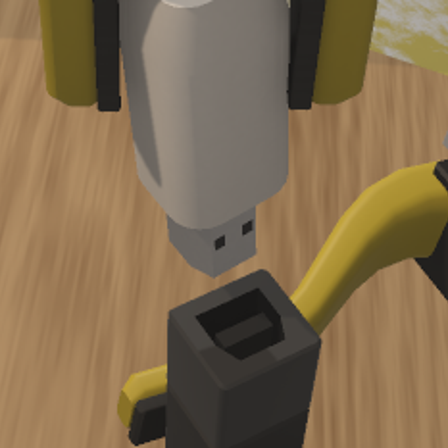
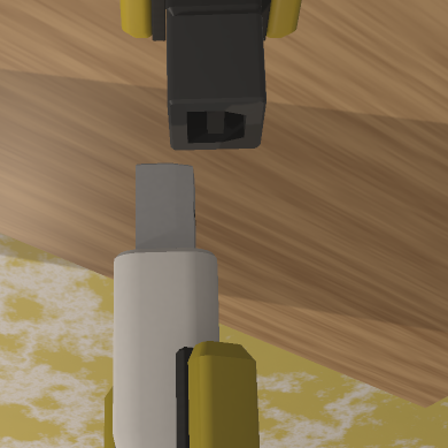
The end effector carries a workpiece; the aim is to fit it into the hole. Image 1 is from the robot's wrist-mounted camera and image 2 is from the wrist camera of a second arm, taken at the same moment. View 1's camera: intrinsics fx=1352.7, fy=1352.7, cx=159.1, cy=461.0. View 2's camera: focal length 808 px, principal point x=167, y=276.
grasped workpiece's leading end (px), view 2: x=166, y=173

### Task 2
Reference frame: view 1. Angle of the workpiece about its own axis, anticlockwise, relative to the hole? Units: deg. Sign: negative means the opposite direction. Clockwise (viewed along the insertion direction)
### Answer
2
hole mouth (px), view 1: x=244, y=325
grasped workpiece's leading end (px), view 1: x=217, y=246
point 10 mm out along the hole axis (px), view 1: x=250, y=268
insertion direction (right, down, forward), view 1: [-0.01, 0.52, 0.85]

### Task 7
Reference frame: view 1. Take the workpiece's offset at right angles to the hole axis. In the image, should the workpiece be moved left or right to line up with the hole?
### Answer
Right

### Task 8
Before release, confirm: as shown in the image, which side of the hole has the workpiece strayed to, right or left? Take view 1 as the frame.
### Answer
Left
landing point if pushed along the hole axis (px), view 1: x=214, y=284

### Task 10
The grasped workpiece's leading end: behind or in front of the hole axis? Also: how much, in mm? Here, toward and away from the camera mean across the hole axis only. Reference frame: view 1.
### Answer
behind, 5.6 mm

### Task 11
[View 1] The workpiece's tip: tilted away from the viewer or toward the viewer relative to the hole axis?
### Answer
away

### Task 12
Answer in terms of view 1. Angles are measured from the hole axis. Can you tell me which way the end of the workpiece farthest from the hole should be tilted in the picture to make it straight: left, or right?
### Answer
Right
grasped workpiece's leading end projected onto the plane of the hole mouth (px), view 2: x=166, y=128
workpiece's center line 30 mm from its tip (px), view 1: x=204, y=42
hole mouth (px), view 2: x=216, y=127
